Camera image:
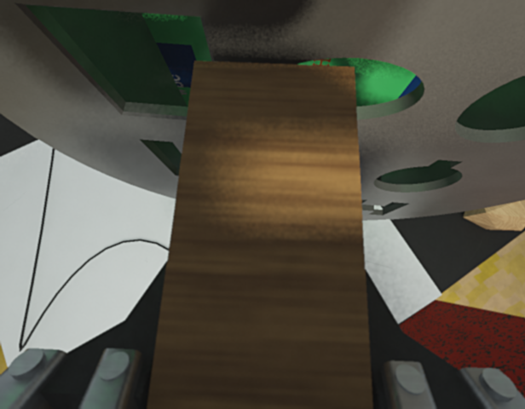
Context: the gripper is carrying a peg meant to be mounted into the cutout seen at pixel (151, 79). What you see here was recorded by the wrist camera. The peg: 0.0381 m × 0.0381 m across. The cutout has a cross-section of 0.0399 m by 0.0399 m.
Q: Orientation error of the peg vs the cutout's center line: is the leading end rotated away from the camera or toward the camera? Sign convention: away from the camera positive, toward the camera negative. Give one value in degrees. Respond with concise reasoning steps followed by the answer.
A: Leading end at (272, 109)
50 mm back along its center line: (265, 274)
If it were straight, that would be at (257, 273)
The difference has a component of 1.1 px toward the camera
At about 1.08 px/mm, that's 1.1 / 1.08 = 1.0 mm
Its tail end leans asin(1.0 / 50) = 1° that way, so its leading end points away from the camera
So: +1
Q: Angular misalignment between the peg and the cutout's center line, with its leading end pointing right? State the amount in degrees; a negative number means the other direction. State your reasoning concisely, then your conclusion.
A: Leading end at (272, 109)
50 mm back along its center line: (265, 274)
If it were straight, that would be at (257, 273)
The difference has a component of 7.2 px right
At about 3.62 px/mm, that's 7.2 / 3.62 = 2.0 mm
Its tail end leans asin(2.0 / 50) = 2° that way, so its leading end points left
So: -2
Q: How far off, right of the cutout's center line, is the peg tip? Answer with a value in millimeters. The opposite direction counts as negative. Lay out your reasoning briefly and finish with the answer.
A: Leading end at (272, 109), cutout at (151, 79)
Gap along the axis ≈ 3.7 mm
Pushed straight in, it lands at (273, 98)
Its miss has a component of 124.5 px right
Scale that way ≈ 3.38 px/mm
Offset = 124.5 / 3.38 = 36.8 mm
So: +36.8
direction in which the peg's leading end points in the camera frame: [0.04, -0.97, 0.25]
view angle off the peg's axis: 55 degrees
